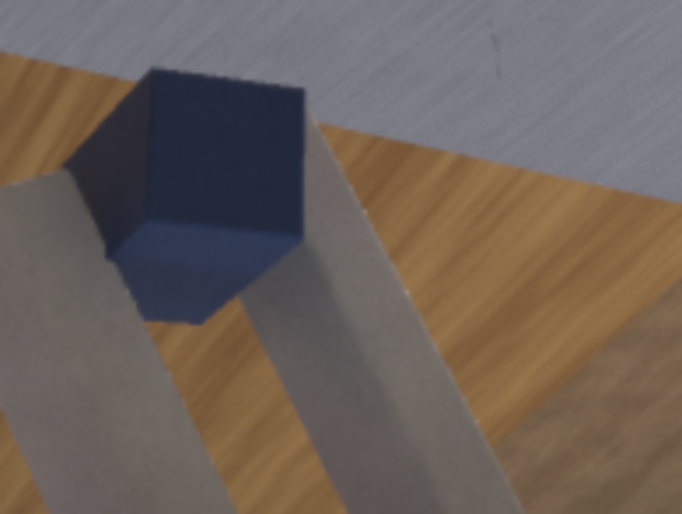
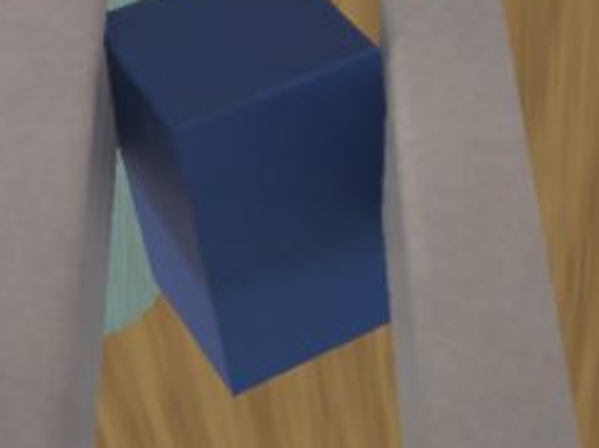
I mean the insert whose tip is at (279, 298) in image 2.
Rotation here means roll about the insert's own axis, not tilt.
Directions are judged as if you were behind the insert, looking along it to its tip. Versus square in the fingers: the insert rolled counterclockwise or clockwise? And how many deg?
Counterclockwise, 25.7 degrees
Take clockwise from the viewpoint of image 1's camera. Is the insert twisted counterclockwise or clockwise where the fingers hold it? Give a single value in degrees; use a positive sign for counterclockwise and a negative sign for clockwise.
-25.7
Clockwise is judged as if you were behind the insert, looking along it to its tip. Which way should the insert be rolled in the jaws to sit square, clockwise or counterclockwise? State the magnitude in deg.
Clockwise, 25.7 degrees
